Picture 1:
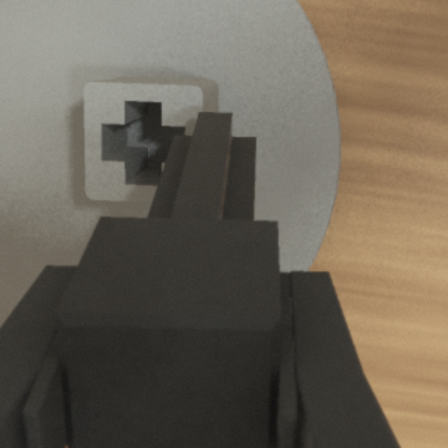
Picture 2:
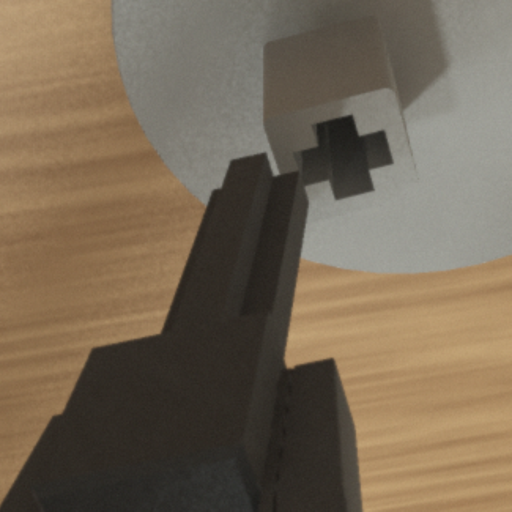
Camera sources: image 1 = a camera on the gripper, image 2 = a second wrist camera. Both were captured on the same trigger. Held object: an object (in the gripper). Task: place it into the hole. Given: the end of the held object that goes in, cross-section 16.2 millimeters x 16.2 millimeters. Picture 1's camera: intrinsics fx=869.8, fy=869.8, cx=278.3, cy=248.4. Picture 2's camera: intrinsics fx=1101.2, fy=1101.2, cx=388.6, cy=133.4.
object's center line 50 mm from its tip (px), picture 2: (221, 347)
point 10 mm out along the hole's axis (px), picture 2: (347, 188)
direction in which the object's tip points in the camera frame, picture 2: [0.00, -0.36, 0.93]

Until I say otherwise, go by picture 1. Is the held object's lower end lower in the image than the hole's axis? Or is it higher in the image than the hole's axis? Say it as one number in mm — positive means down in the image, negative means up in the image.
0.9
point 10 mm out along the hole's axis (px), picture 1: (133, 149)

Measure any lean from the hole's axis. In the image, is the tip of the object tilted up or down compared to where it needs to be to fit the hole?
up

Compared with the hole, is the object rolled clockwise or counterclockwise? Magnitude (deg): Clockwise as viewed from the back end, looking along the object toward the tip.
0°

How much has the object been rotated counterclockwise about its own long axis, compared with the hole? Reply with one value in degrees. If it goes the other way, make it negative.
0
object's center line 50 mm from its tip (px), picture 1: (197, 256)
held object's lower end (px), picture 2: (261, 196)
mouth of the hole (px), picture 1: (143, 143)
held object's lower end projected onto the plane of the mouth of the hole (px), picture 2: (261, 177)

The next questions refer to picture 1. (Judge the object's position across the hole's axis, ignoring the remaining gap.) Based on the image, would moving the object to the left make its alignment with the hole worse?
No

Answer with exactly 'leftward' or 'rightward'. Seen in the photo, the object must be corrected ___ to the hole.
leftward
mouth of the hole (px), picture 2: (343, 158)

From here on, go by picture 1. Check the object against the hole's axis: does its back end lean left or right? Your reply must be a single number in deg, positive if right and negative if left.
3

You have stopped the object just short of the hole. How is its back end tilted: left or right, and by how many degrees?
Right, 3°
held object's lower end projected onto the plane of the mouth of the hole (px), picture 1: (218, 148)
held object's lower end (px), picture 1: (215, 152)
